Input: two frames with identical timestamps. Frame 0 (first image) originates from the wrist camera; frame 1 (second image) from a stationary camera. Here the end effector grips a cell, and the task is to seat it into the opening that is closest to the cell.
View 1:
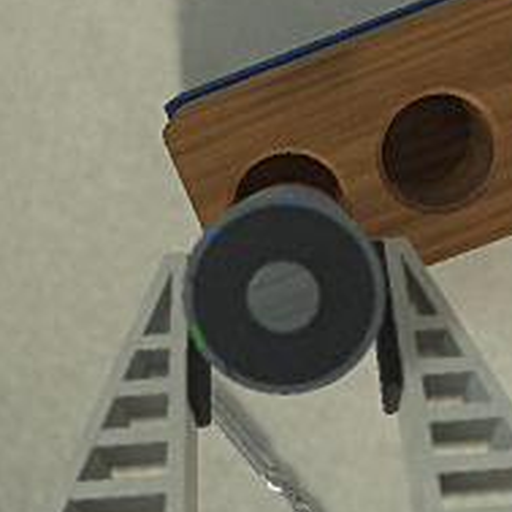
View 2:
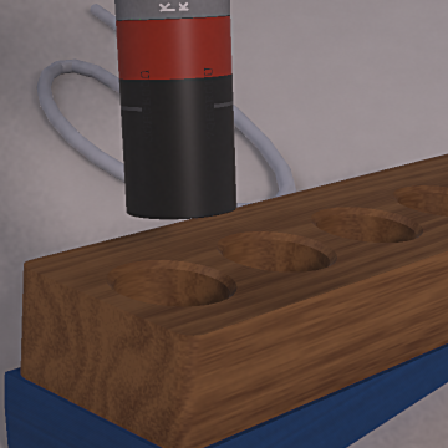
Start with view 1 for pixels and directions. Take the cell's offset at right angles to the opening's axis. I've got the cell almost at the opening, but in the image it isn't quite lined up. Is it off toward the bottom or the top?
bottom
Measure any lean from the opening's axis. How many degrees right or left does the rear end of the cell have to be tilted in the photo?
2° right.
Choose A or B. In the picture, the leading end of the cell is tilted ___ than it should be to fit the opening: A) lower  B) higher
A
